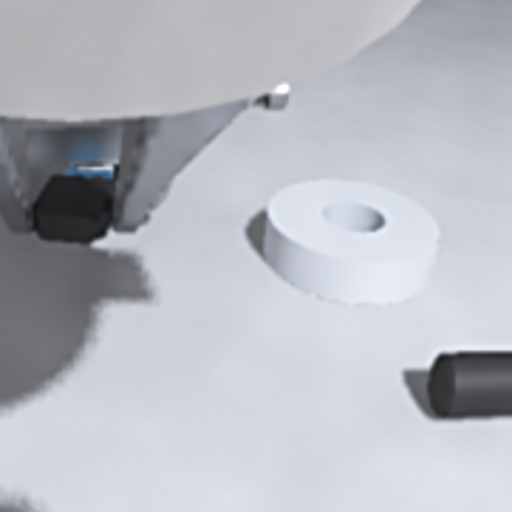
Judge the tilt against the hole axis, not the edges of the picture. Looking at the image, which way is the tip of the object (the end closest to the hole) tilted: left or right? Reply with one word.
right
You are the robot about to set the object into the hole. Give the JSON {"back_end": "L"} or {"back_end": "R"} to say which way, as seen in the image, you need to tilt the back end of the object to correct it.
{"back_end": "R"}
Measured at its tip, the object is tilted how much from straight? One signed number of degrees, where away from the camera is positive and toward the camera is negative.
+5°
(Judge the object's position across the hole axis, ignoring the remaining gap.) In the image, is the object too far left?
Yes
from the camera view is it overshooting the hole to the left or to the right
to the left
